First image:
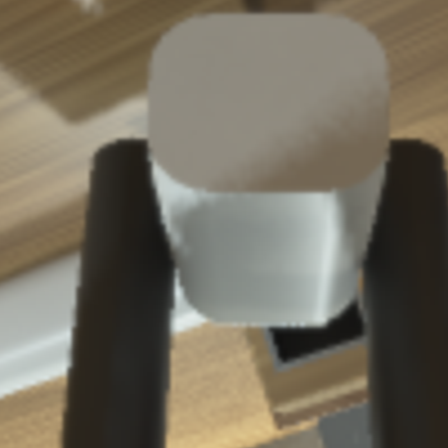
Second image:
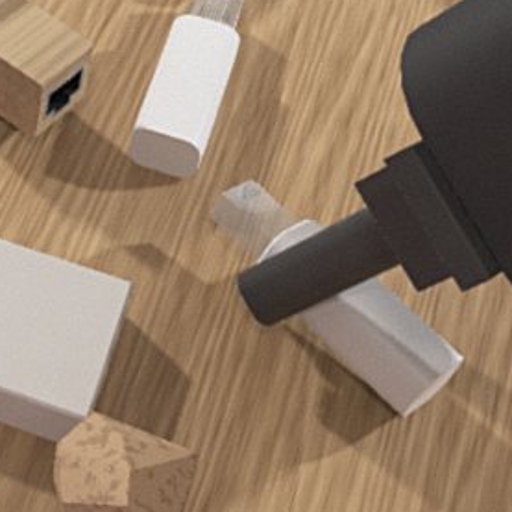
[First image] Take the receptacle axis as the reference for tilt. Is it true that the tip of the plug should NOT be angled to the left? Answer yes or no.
yes
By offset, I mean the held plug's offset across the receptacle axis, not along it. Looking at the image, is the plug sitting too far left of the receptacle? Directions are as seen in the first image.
Yes
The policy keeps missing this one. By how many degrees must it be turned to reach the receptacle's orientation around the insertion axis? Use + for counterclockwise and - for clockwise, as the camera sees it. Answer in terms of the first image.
17.7°
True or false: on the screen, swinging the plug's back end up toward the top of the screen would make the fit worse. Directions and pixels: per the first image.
True
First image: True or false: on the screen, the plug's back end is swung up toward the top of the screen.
True
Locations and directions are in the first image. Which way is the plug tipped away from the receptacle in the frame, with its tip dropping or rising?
dropping
